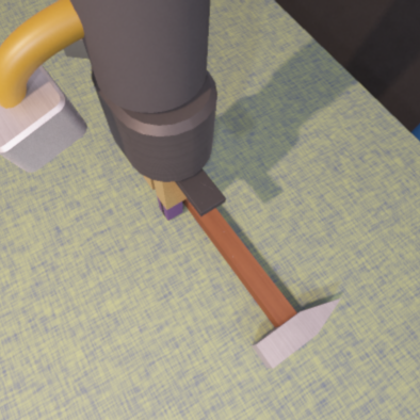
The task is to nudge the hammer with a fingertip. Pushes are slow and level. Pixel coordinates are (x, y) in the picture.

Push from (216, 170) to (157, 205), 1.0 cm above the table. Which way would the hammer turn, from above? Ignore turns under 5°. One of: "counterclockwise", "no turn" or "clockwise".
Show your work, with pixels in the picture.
In the picture, it goes mostly left.
The center of mass is at (283, 320).
The push's line passes above the center of mass.
Pushing left, above the center of mass, turns it counterclockwise.
Answer: counterclockwise
